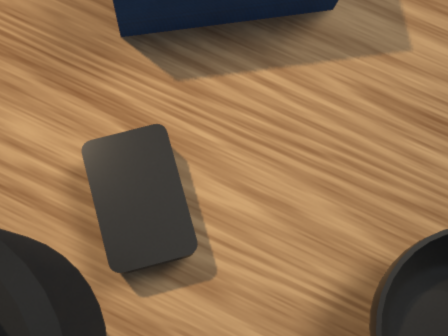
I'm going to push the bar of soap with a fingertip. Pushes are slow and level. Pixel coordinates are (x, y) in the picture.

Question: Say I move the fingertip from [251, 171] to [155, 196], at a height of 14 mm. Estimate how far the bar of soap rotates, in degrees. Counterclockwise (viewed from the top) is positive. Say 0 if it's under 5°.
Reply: 0
